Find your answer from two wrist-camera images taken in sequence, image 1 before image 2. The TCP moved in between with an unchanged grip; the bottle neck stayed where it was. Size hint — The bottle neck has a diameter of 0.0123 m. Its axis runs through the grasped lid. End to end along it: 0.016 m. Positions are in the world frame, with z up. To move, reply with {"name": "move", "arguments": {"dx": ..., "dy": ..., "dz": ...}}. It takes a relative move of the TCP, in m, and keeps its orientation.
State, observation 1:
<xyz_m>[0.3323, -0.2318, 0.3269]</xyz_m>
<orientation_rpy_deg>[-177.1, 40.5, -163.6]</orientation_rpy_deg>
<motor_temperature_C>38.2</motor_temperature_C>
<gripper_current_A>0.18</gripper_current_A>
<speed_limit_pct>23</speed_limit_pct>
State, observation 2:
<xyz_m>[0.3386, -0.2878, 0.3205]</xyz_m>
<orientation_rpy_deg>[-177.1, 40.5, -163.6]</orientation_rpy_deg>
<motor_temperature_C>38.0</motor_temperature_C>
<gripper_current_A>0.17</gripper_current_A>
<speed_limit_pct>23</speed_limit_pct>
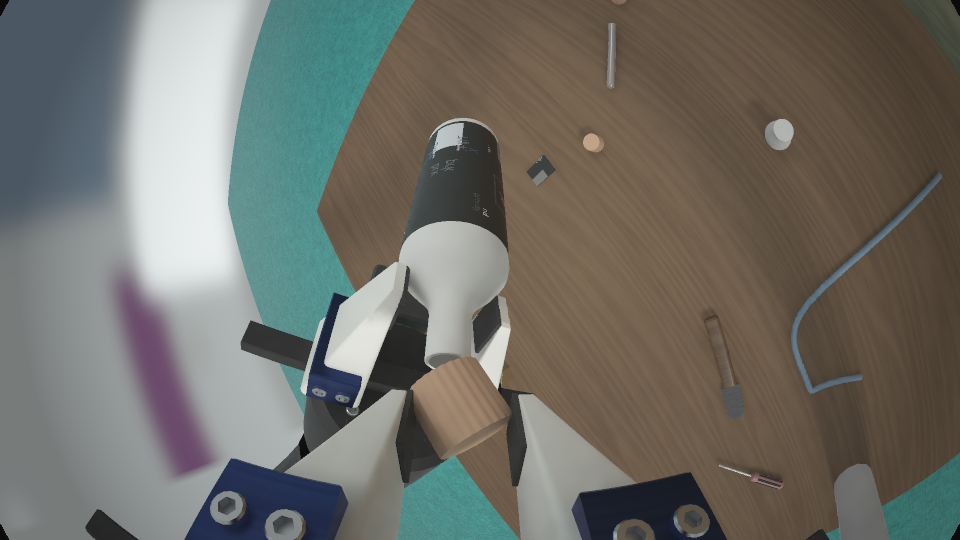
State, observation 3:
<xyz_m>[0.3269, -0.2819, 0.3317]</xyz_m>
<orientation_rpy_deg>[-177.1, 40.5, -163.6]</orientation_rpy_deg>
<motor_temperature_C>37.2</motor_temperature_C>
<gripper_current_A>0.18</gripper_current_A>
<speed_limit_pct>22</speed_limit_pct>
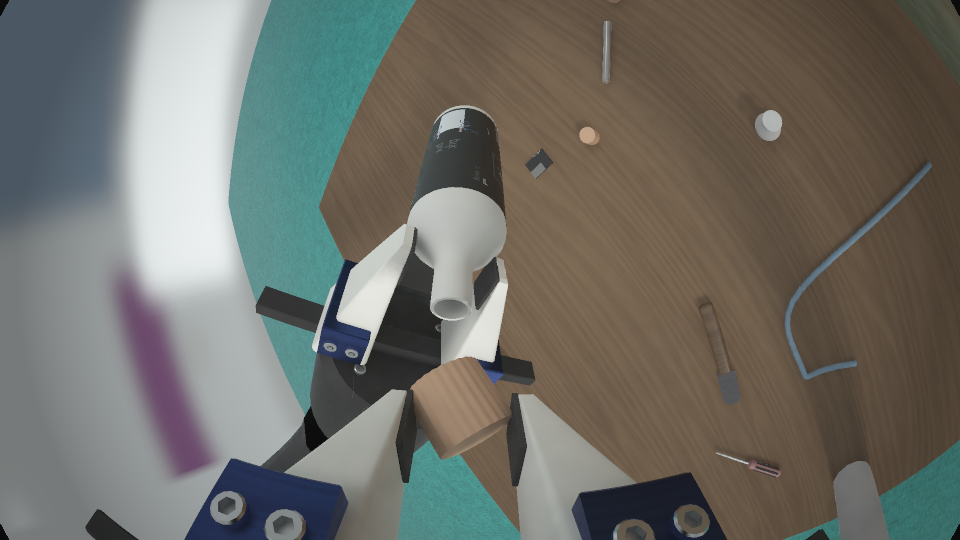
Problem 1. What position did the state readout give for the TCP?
[0.3269, -0.2819, 0.3317]
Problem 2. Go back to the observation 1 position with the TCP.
{"name": "move", "arguments": {"dx": 0.0054, "dy": 0.0501, "dz": -0.0048}}
